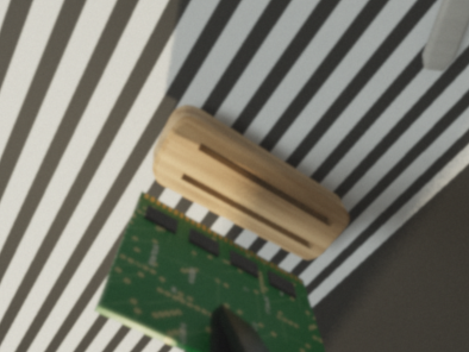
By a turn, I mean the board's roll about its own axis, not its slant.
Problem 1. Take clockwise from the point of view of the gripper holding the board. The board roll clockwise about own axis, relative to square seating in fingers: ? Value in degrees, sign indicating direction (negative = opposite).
-11
